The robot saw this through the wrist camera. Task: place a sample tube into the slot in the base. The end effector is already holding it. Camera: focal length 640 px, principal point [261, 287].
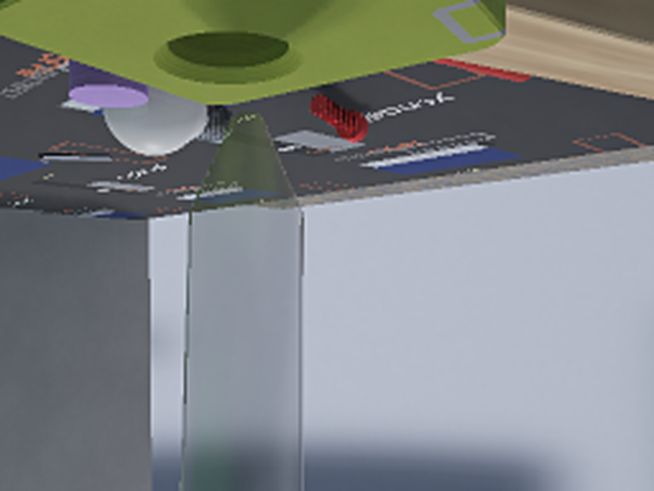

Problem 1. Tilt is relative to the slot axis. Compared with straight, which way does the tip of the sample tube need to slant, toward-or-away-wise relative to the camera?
Toward the camera
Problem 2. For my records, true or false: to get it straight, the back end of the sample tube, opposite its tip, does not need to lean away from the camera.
False
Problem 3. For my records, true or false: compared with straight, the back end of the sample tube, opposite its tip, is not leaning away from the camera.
True
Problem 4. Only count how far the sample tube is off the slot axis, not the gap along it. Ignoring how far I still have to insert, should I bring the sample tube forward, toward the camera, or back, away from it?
I should bring it forward.
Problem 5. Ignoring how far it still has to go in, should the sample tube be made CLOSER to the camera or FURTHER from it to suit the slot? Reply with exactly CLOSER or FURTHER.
CLOSER
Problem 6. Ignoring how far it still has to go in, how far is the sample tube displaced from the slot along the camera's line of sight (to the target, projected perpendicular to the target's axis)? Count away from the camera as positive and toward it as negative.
+2.3 mm
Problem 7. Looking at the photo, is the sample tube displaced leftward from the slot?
No
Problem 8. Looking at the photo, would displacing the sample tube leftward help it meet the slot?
Yes
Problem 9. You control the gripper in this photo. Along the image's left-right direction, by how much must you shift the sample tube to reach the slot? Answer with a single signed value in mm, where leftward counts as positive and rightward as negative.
+2.2 mm
